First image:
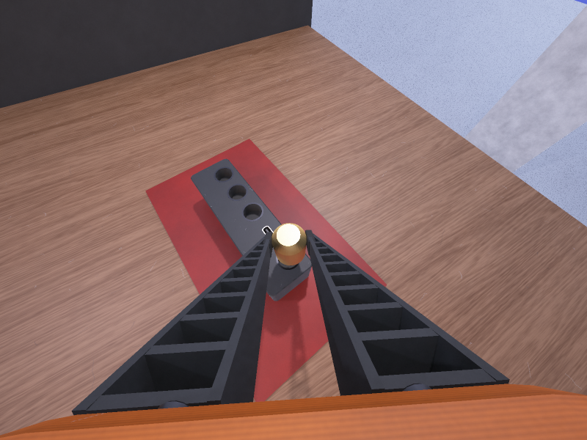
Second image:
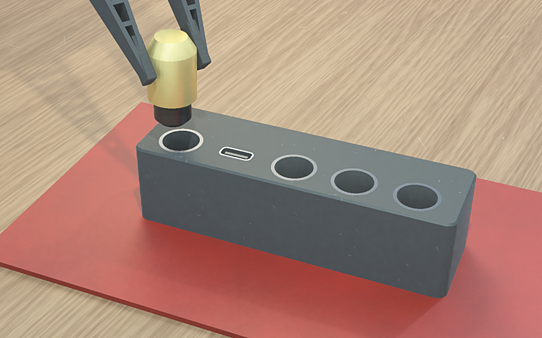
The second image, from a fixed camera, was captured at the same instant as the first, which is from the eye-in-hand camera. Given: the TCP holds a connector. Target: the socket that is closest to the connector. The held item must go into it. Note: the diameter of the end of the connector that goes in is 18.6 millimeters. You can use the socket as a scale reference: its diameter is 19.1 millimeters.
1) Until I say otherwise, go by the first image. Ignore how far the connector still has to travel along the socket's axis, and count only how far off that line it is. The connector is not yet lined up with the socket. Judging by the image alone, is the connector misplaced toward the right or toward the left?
Toward the right

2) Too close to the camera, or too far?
Too close.

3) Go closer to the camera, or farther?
Farther.

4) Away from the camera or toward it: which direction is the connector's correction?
Away from the camera.

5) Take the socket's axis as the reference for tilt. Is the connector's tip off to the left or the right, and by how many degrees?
The right, 1.9°

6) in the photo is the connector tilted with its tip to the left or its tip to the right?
right

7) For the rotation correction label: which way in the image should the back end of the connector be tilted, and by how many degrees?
Right, 1.9°
